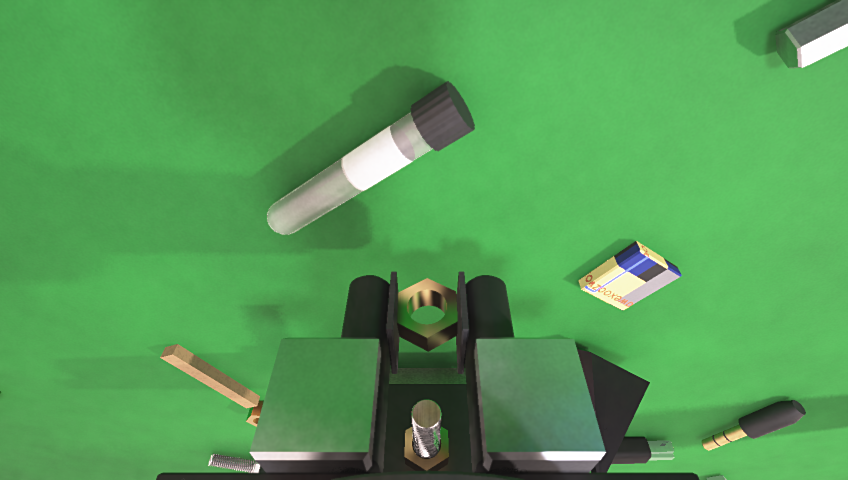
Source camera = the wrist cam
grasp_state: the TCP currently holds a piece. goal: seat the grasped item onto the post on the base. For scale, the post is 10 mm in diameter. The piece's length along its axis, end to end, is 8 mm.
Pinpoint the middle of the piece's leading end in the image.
[428, 321]
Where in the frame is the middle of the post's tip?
[426, 413]
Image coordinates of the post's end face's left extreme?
[411, 413]
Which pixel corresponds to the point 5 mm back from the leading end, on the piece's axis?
[427, 313]
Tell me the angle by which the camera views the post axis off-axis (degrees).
23 degrees
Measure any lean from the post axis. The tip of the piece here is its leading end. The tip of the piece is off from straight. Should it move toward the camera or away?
toward
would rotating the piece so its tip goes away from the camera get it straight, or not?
no
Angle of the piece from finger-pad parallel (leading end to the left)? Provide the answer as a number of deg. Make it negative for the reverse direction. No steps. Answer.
-2
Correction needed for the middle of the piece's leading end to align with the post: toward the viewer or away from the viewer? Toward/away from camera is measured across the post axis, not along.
Toward
